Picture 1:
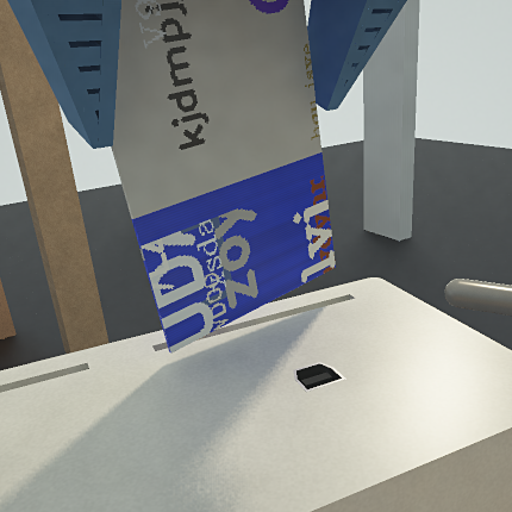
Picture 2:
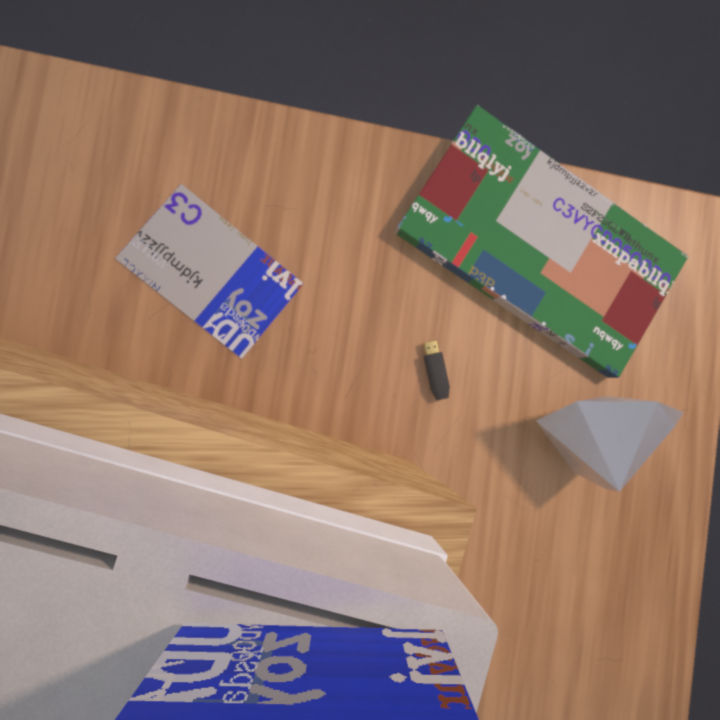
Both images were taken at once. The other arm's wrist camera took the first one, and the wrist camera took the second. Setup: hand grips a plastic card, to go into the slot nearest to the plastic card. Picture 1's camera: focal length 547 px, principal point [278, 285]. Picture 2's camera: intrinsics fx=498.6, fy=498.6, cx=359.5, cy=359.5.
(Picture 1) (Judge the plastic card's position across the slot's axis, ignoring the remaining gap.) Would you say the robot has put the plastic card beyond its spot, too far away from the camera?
No
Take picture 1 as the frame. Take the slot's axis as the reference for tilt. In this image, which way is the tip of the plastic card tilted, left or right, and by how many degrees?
Right, 5.4 degrees
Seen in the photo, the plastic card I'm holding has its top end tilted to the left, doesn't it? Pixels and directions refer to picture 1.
Yes
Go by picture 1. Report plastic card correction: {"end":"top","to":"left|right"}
{"end":"top","to":"right"}
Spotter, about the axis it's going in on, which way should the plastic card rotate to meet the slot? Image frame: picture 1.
Clockwise
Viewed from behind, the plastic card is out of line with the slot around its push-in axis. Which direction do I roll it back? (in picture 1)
Clockwise
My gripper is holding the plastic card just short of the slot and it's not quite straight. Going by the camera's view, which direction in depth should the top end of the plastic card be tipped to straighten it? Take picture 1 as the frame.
Away from the camera
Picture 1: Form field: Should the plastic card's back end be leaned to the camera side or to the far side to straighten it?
The back end should be leaned 2.0° to the far side.
